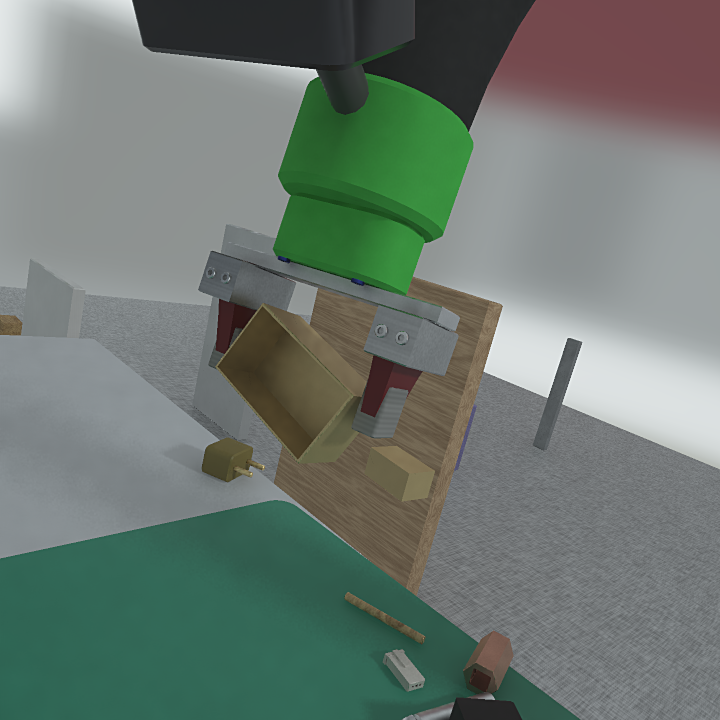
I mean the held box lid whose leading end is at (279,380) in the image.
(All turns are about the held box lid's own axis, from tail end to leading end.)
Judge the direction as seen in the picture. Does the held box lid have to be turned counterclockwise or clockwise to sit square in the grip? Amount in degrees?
22° counterclockwise

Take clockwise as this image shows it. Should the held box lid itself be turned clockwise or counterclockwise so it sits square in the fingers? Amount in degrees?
22° counterclockwise

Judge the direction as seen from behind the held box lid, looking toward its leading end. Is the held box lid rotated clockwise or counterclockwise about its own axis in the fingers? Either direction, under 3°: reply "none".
Counterclockwise
